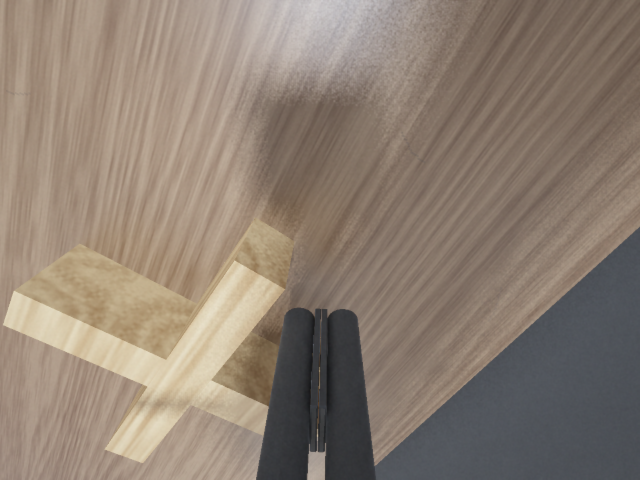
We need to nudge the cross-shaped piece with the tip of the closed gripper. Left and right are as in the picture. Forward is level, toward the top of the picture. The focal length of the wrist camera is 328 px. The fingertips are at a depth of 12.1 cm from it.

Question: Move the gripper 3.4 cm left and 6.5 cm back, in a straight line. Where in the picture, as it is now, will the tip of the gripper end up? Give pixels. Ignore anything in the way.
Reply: (247, 433)

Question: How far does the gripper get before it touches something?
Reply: About 3.1 cm

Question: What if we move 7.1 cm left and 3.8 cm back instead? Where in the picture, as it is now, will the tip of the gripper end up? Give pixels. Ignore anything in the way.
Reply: (154, 393)

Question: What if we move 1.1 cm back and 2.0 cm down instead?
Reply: (321, 316)

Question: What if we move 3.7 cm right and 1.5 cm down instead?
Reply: (413, 305)

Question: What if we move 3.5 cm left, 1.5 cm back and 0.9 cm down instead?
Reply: (236, 340)
